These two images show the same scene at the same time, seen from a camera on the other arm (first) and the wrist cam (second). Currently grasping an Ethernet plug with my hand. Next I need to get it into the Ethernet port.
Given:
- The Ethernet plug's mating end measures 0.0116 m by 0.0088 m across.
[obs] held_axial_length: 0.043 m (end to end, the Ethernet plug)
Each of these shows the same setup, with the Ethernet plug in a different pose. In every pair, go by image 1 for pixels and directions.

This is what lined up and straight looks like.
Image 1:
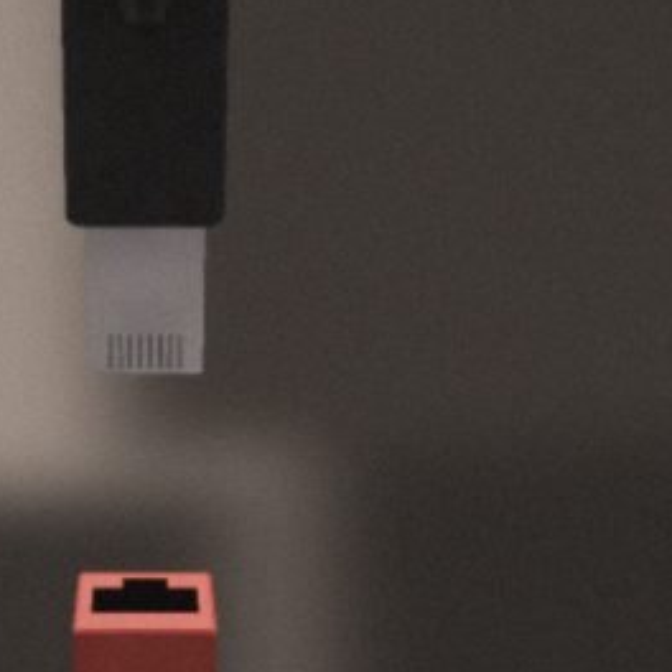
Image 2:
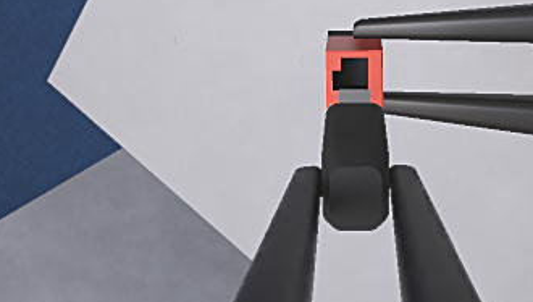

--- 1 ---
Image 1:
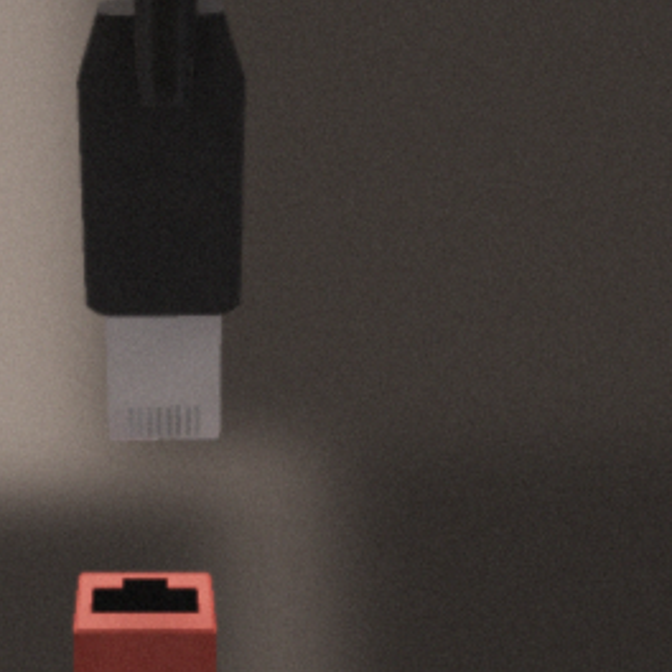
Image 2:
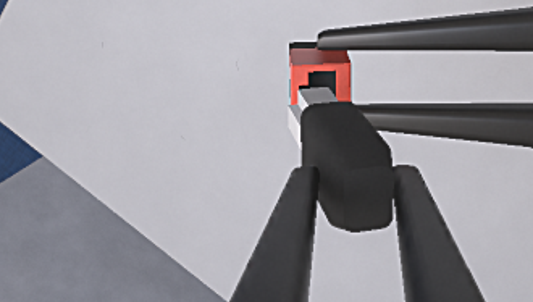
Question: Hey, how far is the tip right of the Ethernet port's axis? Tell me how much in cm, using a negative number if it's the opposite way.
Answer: +0.20

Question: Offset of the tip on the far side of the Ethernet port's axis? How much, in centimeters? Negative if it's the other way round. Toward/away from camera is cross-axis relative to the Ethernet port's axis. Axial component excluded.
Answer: +0.32

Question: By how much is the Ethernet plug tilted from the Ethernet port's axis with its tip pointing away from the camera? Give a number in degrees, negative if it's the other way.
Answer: +9
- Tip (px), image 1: (163, 426)
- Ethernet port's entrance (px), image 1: (145, 599)
